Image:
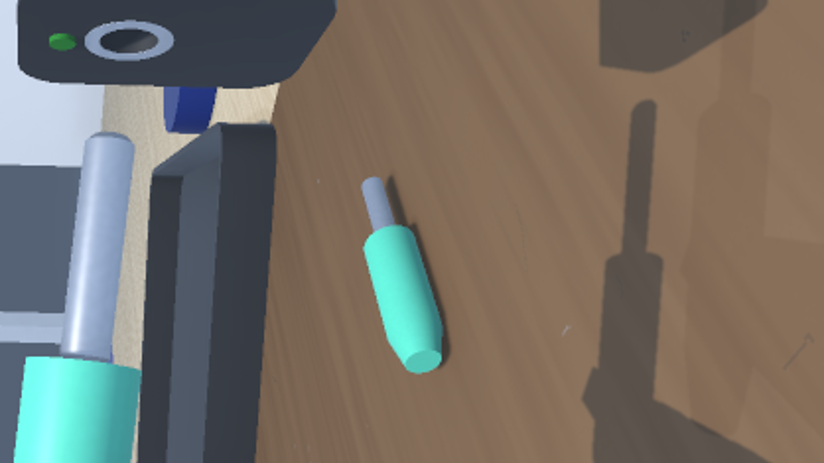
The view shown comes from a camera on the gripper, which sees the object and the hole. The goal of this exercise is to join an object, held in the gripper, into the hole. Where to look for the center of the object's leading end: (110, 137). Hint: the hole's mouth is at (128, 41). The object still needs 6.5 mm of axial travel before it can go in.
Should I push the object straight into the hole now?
No. Swing the object's rear end 5° right, pivoting on its leading end. Shift the object 1.2 mm right and 2.5 mm to the near side. Then slide it straight in.

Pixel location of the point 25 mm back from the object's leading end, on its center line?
(73, 452)

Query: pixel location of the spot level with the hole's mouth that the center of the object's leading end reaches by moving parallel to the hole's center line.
(112, 54)

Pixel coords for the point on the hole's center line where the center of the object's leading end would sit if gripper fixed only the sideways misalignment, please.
(126, 126)
